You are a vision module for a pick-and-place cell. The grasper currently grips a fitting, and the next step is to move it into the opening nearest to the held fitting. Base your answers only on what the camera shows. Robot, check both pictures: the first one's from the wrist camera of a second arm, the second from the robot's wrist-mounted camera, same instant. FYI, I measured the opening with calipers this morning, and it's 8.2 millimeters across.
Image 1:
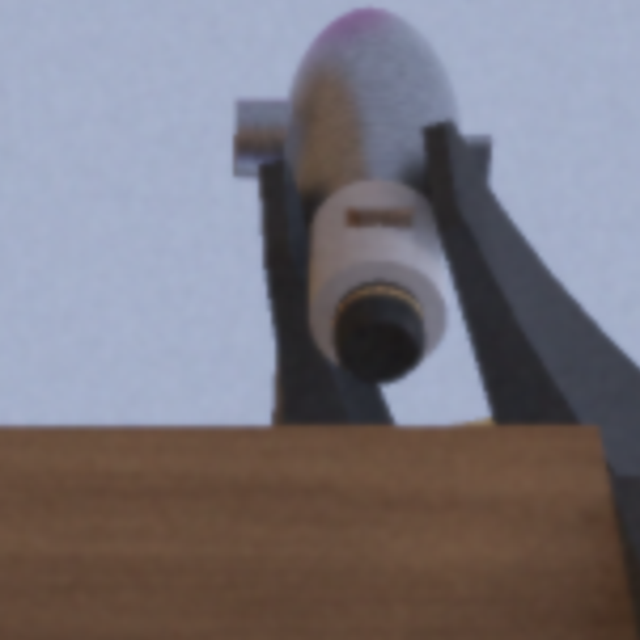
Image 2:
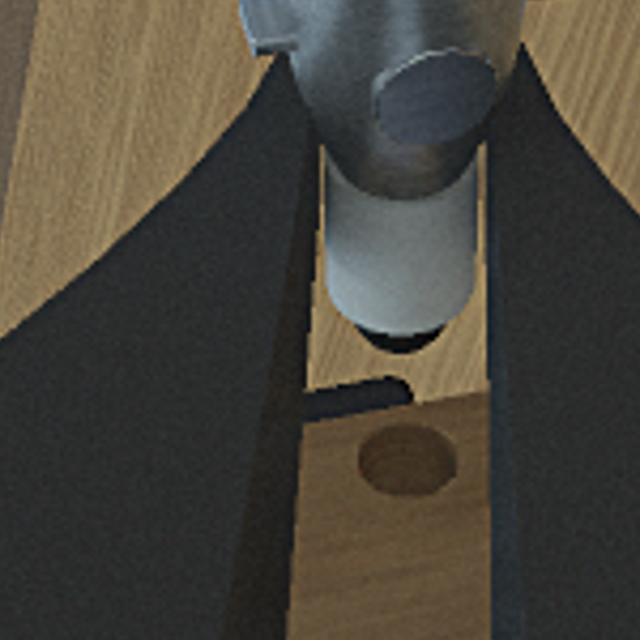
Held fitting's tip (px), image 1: (379, 353)
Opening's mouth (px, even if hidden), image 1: (389, 479)
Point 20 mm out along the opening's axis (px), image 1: (377, 322)
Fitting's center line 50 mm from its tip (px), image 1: (370, 85)
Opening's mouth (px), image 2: (408, 458)
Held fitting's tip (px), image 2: (400, 322)
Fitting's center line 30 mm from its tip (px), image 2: (402, 46)
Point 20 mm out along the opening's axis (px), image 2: (411, 268)
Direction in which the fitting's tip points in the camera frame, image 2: [-0.02, 0.78, 0.63]
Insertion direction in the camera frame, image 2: [-0.02, 0.85, 0.52]
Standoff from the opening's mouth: 10.6 mm
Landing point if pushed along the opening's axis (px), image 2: (399, 419)
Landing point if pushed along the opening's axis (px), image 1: (386, 439)
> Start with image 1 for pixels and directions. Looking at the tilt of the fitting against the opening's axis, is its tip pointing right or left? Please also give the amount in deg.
Left, 1 degree
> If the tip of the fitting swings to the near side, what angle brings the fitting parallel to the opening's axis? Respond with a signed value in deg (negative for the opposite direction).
-7
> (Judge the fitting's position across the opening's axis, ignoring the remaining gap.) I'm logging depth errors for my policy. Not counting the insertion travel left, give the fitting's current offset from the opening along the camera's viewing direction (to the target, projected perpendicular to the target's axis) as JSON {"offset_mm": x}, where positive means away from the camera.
{"offset_mm": -4.4}
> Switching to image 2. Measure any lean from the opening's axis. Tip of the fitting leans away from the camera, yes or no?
Yes
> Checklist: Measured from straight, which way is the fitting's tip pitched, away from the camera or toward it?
The tip is pitched 8° away from the camera.
